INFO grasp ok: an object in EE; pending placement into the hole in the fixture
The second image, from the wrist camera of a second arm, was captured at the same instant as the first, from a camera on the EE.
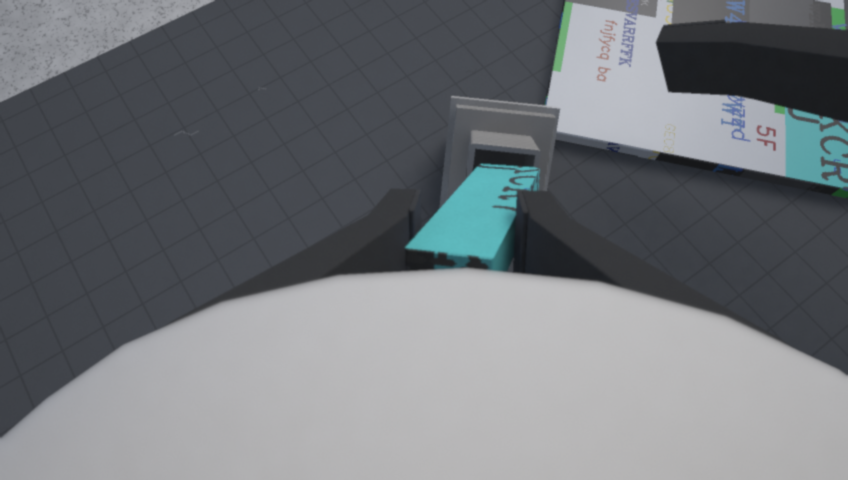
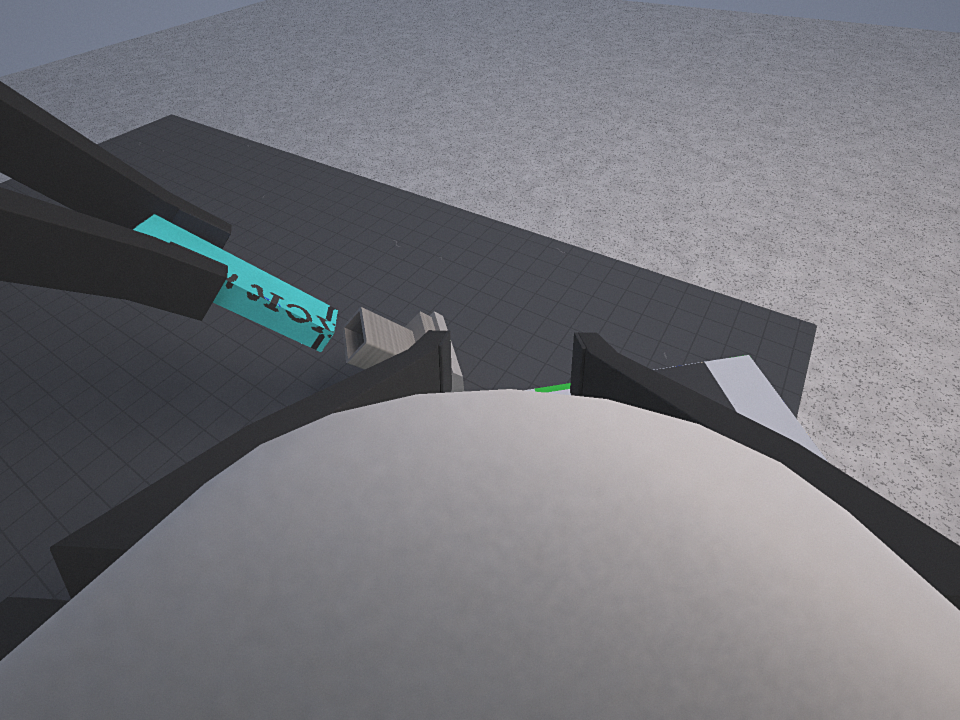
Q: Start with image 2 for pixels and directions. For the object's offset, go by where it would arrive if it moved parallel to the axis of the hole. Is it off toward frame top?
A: No

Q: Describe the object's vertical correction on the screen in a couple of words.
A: Move it up

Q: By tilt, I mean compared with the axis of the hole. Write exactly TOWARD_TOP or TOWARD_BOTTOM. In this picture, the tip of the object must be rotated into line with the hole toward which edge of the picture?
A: TOWARD_TOP

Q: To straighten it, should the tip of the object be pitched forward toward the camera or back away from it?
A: The tip should be pitched back away from the camera.

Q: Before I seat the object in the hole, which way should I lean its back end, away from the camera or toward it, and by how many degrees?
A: Toward the camera, by 13 degrees.
